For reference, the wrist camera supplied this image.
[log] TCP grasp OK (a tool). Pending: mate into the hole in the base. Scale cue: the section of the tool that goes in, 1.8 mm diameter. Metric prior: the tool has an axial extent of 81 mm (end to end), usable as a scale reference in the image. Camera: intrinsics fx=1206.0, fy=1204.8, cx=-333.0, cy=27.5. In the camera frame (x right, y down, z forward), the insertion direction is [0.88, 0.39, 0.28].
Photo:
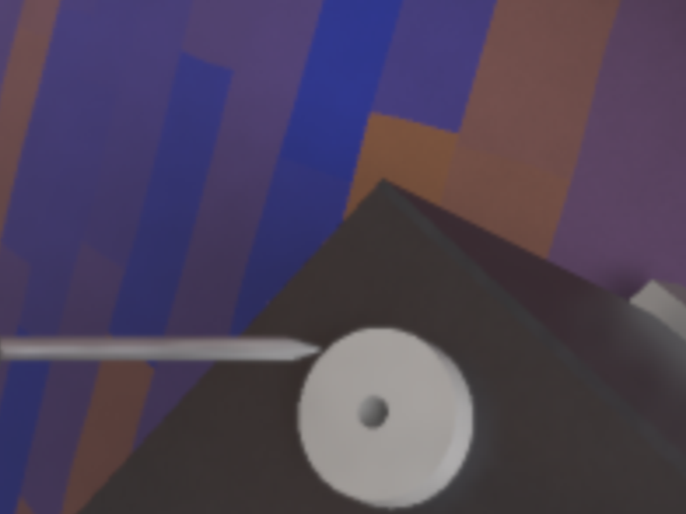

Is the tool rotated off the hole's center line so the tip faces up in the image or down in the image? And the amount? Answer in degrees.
up, 22°

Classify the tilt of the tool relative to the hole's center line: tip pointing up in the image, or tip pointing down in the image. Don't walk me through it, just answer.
up

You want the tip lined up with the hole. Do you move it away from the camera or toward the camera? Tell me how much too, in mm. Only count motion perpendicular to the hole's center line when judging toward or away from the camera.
toward, 4.4 mm

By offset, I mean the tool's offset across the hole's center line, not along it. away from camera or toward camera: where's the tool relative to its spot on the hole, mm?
away from camera, 4.4 mm

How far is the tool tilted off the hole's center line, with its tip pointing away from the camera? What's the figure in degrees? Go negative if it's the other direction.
-11

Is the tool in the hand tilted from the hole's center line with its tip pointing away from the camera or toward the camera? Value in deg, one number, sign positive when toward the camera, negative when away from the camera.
11

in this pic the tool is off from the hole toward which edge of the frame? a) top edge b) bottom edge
a

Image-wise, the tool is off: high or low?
High

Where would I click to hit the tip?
[319, 348]

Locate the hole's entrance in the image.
[372, 412]

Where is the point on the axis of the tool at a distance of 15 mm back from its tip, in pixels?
[147, 348]

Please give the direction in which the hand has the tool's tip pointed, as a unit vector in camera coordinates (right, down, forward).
[1.00, 0.02, 0.09]

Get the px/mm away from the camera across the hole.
11.3

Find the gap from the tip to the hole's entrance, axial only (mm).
2.7 mm

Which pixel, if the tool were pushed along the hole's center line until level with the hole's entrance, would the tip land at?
[342, 359]

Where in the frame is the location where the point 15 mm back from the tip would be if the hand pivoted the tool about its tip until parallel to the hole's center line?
[183, 289]
